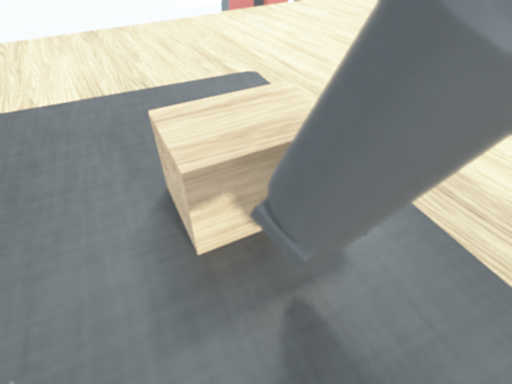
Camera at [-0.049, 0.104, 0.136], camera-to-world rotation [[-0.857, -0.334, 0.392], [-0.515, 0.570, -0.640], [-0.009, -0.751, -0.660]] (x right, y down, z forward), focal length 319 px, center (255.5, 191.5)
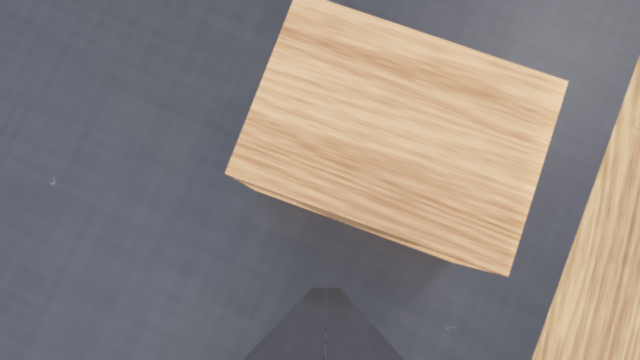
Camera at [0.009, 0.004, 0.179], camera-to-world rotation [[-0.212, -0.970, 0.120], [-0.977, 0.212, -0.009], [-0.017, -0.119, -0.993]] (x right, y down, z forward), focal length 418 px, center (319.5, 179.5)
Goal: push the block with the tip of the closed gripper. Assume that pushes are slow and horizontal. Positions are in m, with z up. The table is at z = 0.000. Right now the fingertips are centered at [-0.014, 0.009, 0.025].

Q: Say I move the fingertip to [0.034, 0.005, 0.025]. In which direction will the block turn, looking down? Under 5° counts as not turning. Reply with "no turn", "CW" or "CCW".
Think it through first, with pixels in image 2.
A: The push goes from [326, 296] to [311, 166].
In image 2, it goes mostly up.
The center of mass is at [385, 145].
The push's line passes left of the center of mass.
Pushing up, left of the center of mass, turns it clockwise.
Answer: CW
